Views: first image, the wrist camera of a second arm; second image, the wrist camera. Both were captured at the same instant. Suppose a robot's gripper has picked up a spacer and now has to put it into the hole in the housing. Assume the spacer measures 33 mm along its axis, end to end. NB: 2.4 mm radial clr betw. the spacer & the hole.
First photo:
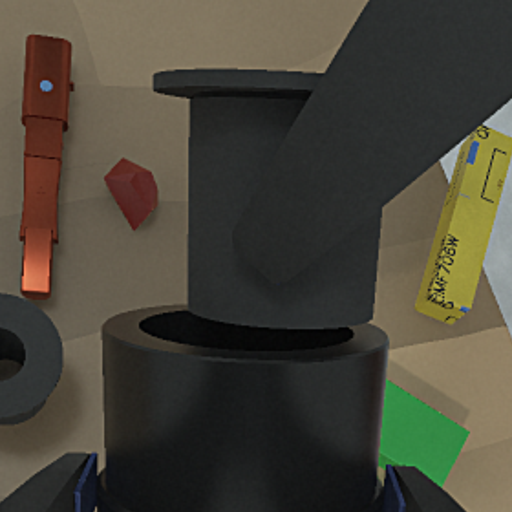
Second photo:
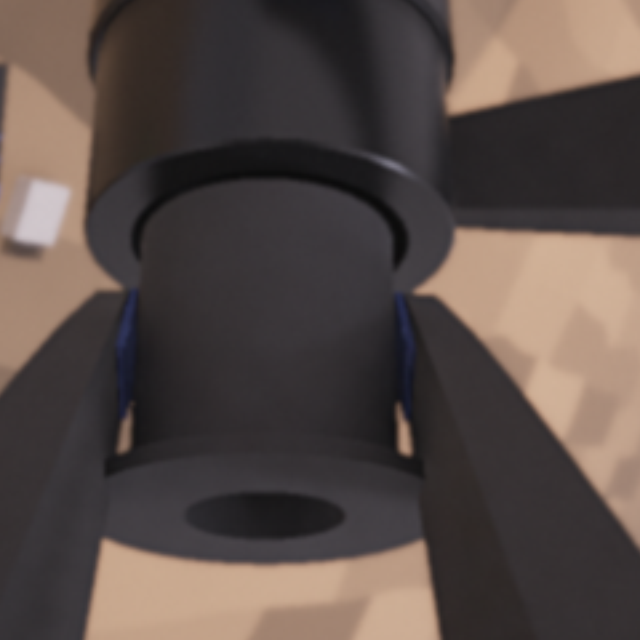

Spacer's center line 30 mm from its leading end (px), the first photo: (290, 103)
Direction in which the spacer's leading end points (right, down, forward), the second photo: [-0.01, -0.89, 0.46]
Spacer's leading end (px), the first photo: (280, 310)
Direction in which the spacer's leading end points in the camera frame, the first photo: [-0.05, 0.94, 0.34]

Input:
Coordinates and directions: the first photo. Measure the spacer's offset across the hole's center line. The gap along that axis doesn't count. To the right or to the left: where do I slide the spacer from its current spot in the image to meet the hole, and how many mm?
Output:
To the left, 5.1 mm

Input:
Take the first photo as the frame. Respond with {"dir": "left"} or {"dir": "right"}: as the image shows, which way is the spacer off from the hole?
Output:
{"dir": "right"}

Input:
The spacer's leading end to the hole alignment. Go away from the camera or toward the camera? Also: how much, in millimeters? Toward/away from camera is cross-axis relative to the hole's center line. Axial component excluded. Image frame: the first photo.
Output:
Away, 0.2 mm
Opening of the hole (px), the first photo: (247, 327)
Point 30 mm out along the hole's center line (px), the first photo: (254, 123)
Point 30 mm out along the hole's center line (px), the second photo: (268, 483)
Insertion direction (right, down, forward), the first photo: [-0.05, 0.94, 0.34]
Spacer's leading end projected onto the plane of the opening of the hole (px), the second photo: (267, 225)
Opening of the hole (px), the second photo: (270, 246)
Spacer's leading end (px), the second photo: (267, 247)
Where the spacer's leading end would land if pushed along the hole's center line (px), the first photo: (279, 329)
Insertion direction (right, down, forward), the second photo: [-0.01, -0.89, 0.46]

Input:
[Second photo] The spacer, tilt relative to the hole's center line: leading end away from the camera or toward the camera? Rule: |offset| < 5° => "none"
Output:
none

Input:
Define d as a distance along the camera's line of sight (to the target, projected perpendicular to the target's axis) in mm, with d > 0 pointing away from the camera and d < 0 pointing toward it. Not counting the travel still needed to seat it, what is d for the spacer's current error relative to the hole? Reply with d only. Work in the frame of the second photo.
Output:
-5.1

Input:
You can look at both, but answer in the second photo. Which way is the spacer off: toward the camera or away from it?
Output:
Toward the camera, 5.1 mm.
